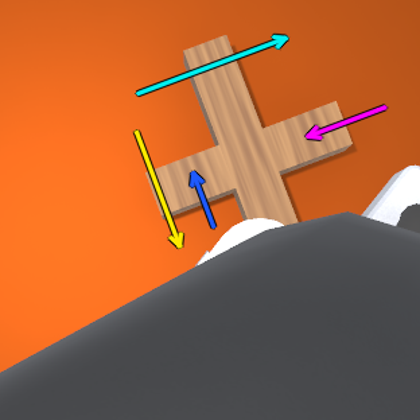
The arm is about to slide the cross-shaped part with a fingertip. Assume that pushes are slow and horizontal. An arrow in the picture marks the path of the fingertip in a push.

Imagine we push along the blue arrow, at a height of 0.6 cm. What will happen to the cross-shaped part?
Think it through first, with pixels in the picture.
The push goes from (213, 226) to (193, 173).
In the picture, it goes mostly up.
The center of mass is at (247, 161).
The push's line passes left of the center of mass.
Pushing up, left of the center of mass, turns it clockwise.
Answer: It slides, and turns clockwise by about 20° (seen from above).
